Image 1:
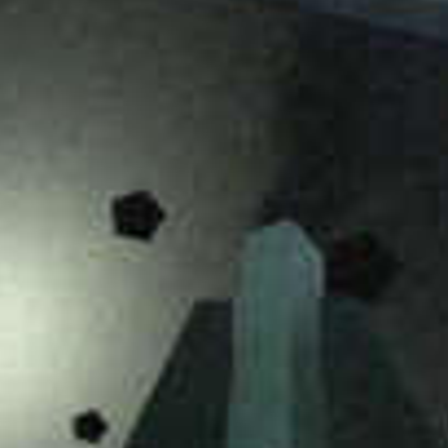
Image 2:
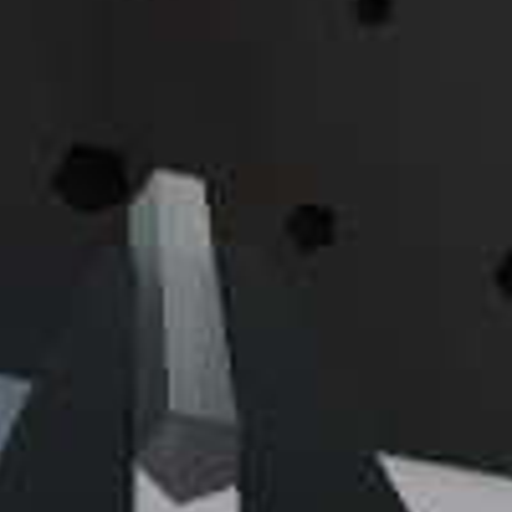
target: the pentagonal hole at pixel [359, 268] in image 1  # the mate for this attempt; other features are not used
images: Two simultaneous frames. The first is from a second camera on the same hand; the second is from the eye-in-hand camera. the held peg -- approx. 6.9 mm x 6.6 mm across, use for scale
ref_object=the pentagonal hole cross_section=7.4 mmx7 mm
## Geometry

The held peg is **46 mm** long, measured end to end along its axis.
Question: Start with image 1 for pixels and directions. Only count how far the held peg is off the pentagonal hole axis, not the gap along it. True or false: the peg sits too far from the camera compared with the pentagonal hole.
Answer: False
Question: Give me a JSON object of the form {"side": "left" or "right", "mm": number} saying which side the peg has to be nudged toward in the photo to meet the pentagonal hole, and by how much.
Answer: {"side": "right", "mm": 7}
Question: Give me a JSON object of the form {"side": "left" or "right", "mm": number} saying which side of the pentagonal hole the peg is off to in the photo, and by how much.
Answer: {"side": "left", "mm": 7}
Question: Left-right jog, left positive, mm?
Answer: -7 mm
